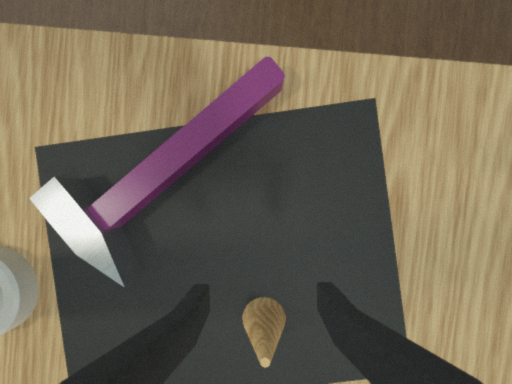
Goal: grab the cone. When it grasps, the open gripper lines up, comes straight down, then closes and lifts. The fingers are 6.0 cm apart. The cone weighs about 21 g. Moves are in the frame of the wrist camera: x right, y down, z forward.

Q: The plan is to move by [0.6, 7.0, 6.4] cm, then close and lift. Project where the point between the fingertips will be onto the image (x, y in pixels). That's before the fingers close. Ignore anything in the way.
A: [267, 342]

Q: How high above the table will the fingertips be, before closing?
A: 3.7 cm

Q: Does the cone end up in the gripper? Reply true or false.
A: true

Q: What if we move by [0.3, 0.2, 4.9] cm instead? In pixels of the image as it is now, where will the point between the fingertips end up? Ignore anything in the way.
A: [264, 270]

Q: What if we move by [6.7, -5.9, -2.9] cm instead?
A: [424, 193]

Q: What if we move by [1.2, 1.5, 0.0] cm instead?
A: [284, 324]

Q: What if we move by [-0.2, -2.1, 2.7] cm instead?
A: [258, 247]

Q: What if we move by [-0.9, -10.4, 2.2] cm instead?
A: [248, 125]

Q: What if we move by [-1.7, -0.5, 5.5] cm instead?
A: [240, 258]

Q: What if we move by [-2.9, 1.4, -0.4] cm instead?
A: [210, 326]
